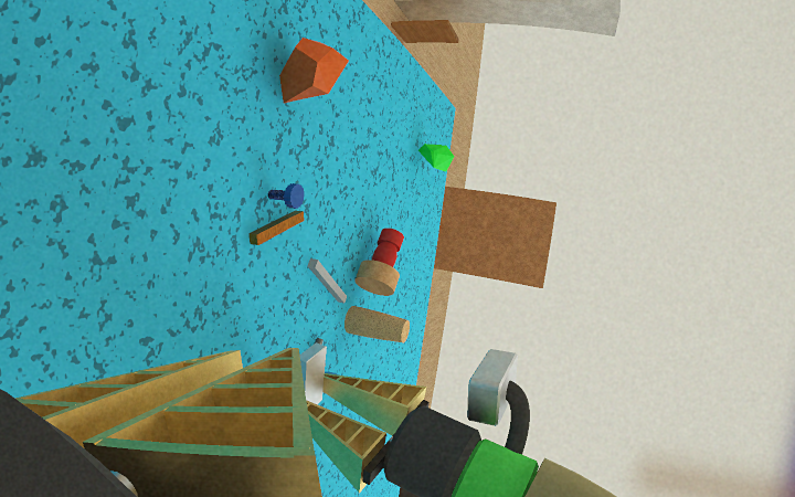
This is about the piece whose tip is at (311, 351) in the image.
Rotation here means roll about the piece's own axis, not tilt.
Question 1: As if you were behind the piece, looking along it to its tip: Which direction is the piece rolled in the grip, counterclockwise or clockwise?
clockwise
